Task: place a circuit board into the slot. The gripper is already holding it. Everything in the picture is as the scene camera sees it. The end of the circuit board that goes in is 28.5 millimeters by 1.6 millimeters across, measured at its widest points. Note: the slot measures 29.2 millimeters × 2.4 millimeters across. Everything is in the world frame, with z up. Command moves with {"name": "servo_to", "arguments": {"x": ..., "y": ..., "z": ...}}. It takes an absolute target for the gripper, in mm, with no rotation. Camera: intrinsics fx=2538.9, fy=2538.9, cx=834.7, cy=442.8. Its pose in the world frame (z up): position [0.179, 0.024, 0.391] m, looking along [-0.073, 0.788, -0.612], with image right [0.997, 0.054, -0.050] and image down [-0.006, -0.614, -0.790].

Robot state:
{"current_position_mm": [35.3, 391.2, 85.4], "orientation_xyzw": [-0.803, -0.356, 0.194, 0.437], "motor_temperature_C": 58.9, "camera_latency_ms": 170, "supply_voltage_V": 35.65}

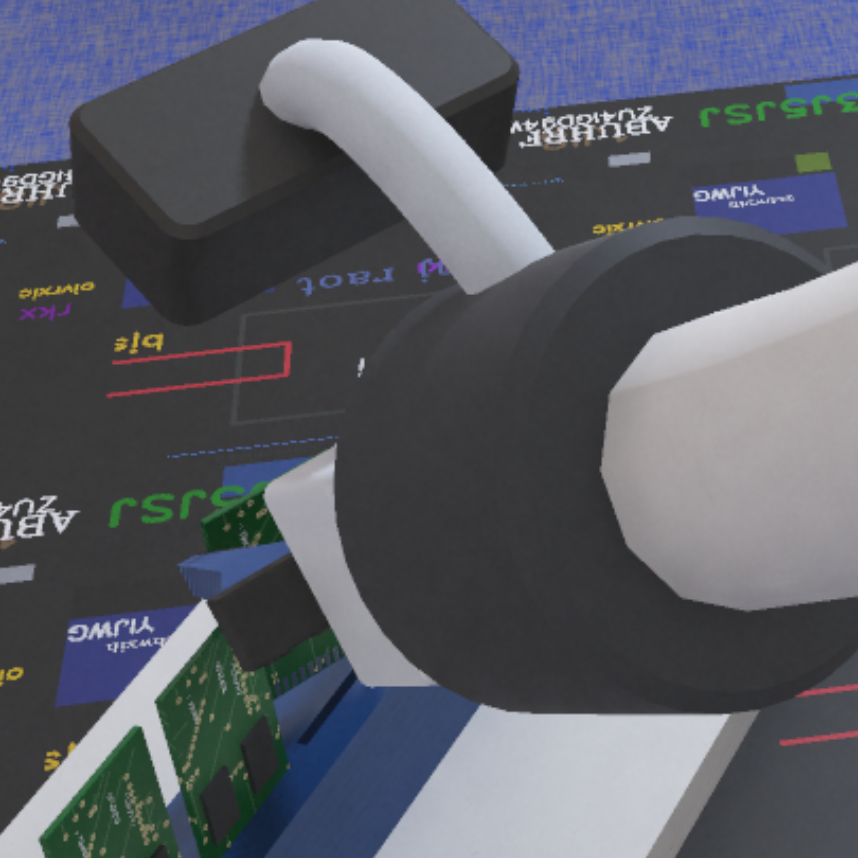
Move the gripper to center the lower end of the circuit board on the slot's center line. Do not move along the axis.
{"name": "servo_to", "arguments": {"x": 40.2, "y": 391.4, "z": 85.4}}

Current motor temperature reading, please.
58.9 C
